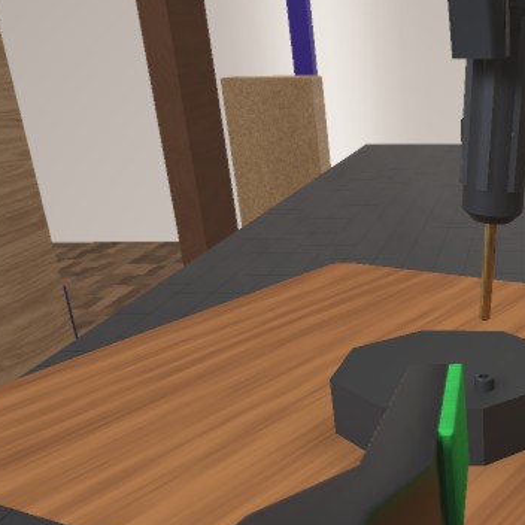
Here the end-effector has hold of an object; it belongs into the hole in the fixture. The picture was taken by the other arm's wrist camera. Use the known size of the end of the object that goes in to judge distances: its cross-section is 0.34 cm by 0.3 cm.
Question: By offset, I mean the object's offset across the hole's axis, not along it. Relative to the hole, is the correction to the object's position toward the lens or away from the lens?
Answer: Toward the lens
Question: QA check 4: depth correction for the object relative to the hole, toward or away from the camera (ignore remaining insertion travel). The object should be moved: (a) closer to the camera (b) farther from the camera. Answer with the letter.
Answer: a
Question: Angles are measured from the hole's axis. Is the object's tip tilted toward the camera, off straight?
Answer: No.
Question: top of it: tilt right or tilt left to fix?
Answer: left
